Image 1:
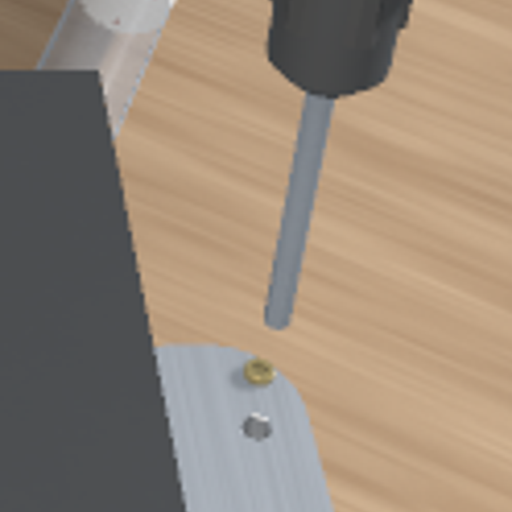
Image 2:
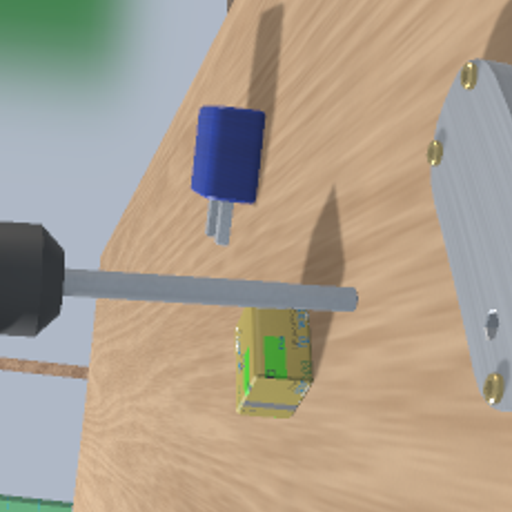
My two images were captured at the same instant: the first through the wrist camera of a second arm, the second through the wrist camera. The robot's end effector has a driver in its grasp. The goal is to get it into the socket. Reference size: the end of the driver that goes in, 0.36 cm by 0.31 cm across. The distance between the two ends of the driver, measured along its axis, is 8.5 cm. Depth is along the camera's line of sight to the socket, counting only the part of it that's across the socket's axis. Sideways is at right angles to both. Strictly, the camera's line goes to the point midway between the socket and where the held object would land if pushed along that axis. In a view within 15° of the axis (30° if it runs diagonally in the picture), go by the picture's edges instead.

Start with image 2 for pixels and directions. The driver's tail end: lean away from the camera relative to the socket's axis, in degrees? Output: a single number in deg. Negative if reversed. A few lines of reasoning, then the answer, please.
If it were straight, the driver would be seen about 71° from end-on
It's seen about 67° from end-on
Its tail end leans 71 - 67 = 4° closer to the camera, so its leading end points farther from the camera
=> -4
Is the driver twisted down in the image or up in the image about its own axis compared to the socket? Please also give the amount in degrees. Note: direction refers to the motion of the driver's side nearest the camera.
Hard to tell from this view: somewhere between 20° up and 17° down. A closer look or another angle would help.
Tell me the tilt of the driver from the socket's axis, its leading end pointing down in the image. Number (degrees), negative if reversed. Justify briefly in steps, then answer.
Leading end at (354, 300)
30 mm back along its center line: (139, 286)
If it were straight, that would be at (138, 276)
The difference has a component of 10.4 px down in the image
At about 7.69 px/mm, that's 10.4 / 7.69 = 1.4 mm
Its tail end leans asin(1.4 / 30) = 3° that way, so its leading end points up in the image
=> -3
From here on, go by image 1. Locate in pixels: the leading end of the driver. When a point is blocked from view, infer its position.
(276, 322)
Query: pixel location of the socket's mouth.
(256, 427)
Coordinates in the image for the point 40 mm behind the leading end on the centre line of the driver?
(323, 77)
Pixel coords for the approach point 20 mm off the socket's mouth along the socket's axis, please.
(282, 328)
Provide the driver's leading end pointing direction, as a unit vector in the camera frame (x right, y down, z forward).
[-0.02, 0.83, 0.56]
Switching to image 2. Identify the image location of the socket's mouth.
(491, 325)
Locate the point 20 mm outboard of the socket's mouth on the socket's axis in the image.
(364, 311)
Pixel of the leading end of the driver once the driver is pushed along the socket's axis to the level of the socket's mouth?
(494, 315)
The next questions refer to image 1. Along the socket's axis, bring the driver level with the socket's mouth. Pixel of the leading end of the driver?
(247, 431)
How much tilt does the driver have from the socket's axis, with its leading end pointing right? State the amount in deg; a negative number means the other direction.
3
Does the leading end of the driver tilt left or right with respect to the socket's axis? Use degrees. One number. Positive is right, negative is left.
3
